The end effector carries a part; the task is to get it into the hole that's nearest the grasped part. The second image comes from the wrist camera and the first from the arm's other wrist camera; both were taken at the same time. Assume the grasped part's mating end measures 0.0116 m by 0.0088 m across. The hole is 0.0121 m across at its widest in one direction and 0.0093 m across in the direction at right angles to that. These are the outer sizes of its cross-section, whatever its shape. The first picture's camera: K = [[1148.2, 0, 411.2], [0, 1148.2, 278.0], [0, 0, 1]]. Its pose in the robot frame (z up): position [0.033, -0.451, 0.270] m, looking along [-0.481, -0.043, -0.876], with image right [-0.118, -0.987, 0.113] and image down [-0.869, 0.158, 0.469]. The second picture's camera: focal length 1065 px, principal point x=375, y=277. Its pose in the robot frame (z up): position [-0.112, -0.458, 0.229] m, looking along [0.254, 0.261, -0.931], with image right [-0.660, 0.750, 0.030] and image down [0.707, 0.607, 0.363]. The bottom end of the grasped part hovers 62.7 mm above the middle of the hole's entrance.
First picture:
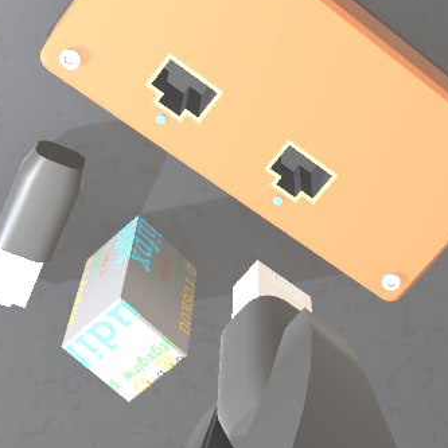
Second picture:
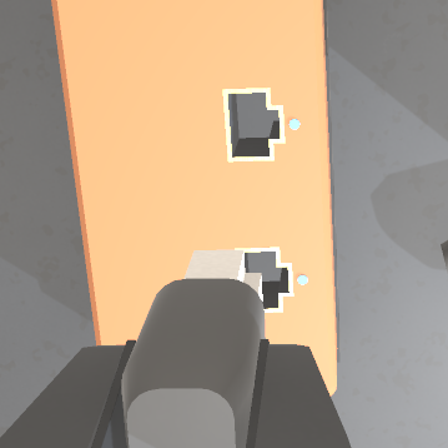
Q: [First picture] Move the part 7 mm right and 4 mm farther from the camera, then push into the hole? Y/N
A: Yes. It's already straight, so go ahead.
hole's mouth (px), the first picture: x=301, y=172
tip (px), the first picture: x=272, y=291
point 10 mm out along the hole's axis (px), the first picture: x=302, y=190
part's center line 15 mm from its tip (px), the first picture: x=273, y=337
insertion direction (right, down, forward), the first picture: [-0.11, -0.47, 0.88]
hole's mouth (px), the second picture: x=248, y=125
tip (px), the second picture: x=221, y=290
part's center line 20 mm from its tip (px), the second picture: x=205, y=351
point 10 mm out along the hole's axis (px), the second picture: x=244, y=138
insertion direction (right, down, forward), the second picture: [-0.03, -0.36, 0.93]
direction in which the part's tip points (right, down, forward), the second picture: [-0.04, -0.35, 0.94]
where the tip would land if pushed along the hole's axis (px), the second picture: x=255, y=166
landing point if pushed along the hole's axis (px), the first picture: x=270, y=154
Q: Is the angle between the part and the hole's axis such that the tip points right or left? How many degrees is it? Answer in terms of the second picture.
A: 0°
